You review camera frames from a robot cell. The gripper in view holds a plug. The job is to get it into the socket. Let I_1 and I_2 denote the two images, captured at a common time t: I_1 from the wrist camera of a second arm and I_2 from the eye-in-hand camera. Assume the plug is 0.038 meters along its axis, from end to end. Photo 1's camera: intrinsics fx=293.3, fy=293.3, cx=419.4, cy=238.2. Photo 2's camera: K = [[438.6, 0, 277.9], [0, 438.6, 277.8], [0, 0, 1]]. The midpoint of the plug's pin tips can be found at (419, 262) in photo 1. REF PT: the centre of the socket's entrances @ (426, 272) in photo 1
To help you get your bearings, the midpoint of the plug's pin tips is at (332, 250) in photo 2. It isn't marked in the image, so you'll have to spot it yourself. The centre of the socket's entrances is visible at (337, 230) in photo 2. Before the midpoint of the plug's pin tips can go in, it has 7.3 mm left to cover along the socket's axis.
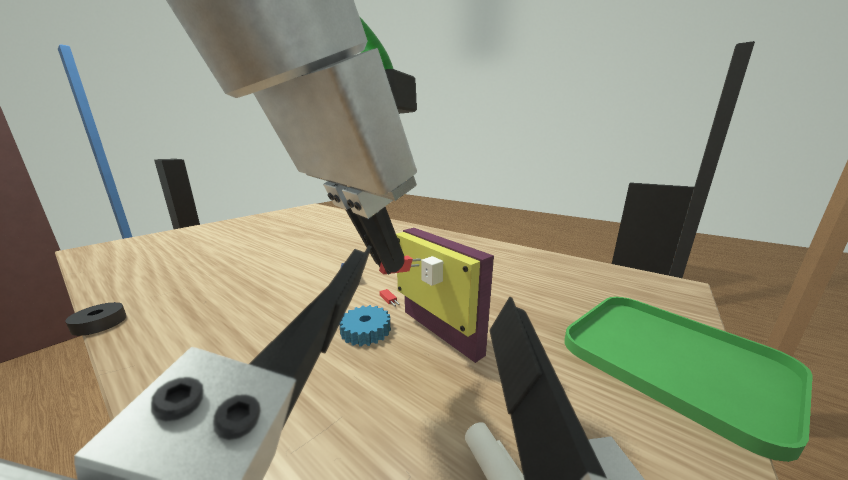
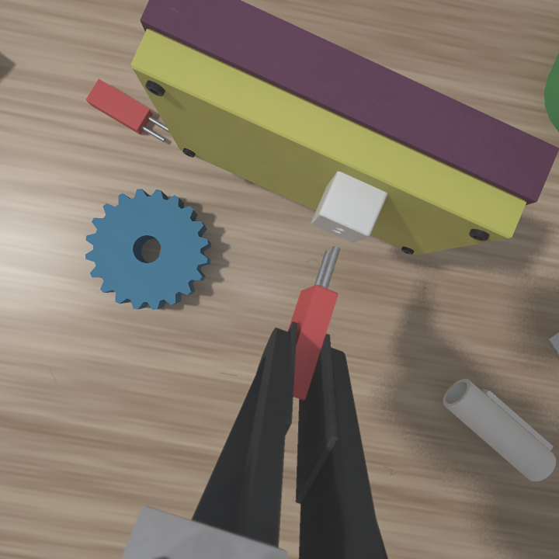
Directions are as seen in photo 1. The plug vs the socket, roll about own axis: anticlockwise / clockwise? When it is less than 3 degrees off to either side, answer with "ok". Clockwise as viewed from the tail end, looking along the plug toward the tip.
clockwise

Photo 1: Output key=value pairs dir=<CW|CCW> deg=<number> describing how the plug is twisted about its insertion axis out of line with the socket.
dir=CW deg=9
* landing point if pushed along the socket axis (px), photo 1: (426, 260)
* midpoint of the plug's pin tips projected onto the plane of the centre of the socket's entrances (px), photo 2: (343, 224)

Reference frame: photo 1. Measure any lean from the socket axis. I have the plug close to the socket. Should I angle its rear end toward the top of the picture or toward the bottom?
Bottom
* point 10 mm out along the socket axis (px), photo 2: (323, 262)

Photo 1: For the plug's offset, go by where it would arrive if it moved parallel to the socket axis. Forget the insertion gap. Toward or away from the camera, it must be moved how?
Away from the camera

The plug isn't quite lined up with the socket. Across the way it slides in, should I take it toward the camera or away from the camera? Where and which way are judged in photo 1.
away

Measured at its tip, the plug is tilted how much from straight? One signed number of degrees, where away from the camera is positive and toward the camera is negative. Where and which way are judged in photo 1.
+9°

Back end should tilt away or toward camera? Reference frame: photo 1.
away
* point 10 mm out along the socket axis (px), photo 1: (417, 276)
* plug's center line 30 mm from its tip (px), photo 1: (390, 265)
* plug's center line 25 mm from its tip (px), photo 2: (302, 342)

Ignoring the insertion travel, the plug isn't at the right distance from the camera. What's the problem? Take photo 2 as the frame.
It's too close to the camera.

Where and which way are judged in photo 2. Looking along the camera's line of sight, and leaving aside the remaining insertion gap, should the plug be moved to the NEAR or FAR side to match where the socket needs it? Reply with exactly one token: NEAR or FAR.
FAR

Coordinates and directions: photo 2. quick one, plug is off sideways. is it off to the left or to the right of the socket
to the right

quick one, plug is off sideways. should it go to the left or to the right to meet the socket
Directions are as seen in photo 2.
to the left
